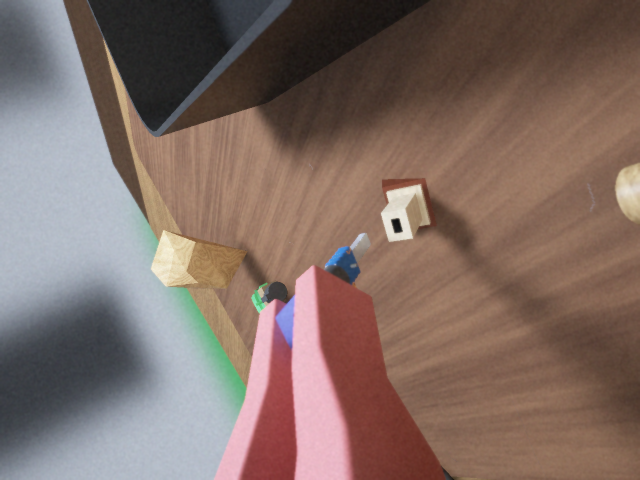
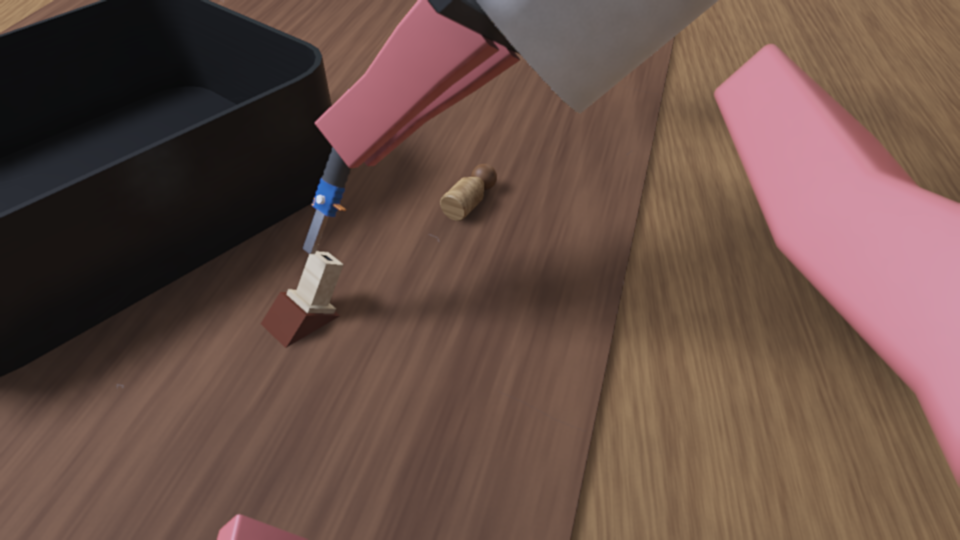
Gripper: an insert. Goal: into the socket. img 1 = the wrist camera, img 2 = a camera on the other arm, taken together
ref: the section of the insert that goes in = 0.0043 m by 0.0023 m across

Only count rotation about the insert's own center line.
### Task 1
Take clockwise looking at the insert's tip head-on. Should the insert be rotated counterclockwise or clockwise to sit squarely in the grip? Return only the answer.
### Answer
Clockwise
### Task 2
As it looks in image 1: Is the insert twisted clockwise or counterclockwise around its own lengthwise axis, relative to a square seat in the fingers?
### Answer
Clockwise
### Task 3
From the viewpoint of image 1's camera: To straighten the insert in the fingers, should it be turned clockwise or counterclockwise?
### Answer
Counterclockwise
